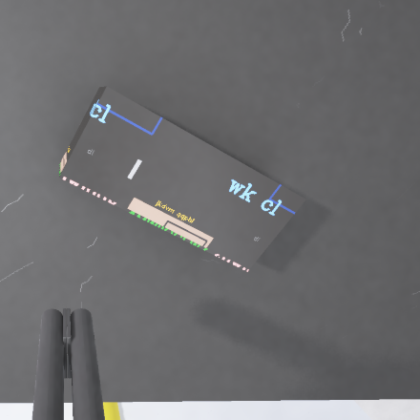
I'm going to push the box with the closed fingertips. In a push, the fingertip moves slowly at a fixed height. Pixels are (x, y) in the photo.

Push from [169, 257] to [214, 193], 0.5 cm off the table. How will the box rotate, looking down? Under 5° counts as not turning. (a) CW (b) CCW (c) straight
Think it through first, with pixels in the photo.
In the photo, it goes mostly up.
The center of mass is at [174, 180]. Projected to the push's height, it's at [167, 175].
The push's line passes right of the center of mass.
Pushing up, right of the center of mass, turns it counterclockwise.
Answer: b
